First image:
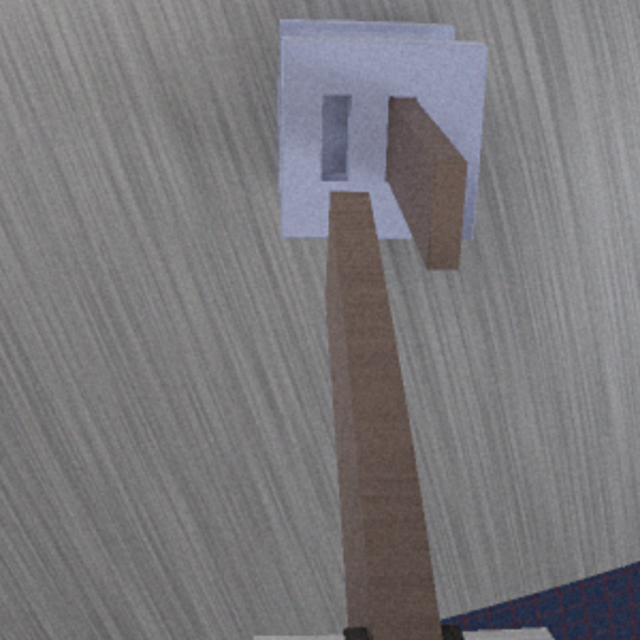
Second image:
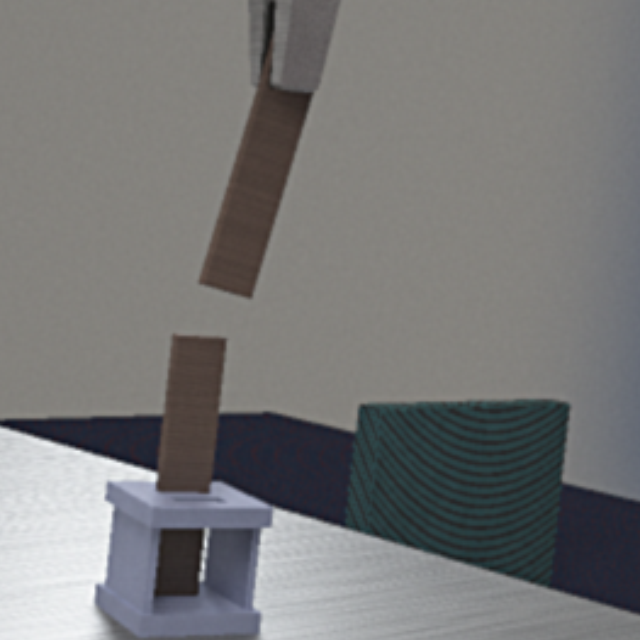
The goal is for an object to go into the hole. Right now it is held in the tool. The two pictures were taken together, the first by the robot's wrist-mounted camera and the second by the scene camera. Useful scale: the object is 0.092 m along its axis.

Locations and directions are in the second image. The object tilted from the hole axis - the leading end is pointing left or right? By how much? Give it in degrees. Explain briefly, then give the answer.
Leading end at (224, 291)
50 mm back along its center line: (266, 151)
If it were straight, that would be at (240, 145)
The difference has a component of 26.8 px right
At about 2.93 px/mm, that's 26.8 / 2.93 = 9.1 mm
Its tail end leans asin(9.1 / 50) = 10° that way, so its leading end points left
=> Left, 10 degrees
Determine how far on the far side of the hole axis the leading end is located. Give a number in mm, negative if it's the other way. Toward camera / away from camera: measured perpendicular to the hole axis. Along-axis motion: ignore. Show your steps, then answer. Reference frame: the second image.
The second image: leading end at (224, 291), hole at (198, 499)
The first image: leading end at (346, 248), hole at (336, 138)
Let g be the gap along the axis, d the offset away from the second image's camera, and s the offset to the right in the second image
s ≈ 1.0 mm
In the second image it looks 70.8 mm out along the axis: 0.98 g + 0.19 d = 70.8
In the first image it looks -3.4 mm across the axis (right is positive): 0.72 d - 0.69 s = -3.4
Solving: g = 73.0 mm, d = -3.8 mm
=> -3.8
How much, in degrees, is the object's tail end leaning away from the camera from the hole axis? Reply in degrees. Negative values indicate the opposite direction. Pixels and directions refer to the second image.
4
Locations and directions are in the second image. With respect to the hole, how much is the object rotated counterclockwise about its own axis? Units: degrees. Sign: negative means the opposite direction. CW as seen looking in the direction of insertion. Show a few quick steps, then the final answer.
Across its leading end, its midline runs from (200, 284) to (248, 298)
Matched to the hole, that would run from (200, 284) to (248, 298)
So it's rolled about 0°
=> 0
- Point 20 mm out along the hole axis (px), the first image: (343, 161)
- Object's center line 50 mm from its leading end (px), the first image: (376, 504)
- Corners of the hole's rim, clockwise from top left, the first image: (322, 94), (351, 95), (349, 181), (320, 181)
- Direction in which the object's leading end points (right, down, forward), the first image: [0.01, -0.62, 0.79]
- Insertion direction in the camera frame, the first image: [0.00, -0.45, 0.89]
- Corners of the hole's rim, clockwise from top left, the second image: (169, 497), (220, 498), (228, 502), (176, 501)
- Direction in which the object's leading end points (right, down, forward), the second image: [-0.28, 0.96, -0.07]
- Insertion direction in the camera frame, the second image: [-0.11, 0.99, 0.03]
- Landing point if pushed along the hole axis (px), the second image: (201, 502)
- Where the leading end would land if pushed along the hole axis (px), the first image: (318, 135)
